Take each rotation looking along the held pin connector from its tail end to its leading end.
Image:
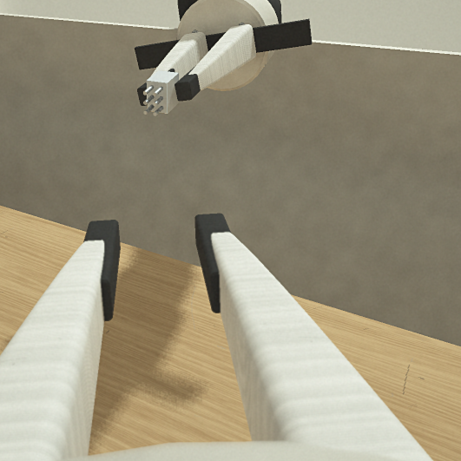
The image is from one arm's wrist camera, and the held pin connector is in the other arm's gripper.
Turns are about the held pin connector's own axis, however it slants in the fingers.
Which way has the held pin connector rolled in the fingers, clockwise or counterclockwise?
counterclockwise
